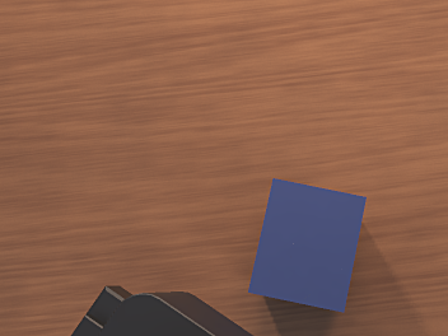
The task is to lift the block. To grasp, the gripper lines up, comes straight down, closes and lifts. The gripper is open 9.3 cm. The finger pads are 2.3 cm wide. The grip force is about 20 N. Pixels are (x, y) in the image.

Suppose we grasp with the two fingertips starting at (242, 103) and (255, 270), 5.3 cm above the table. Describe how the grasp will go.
A finger hits the block on the way in.
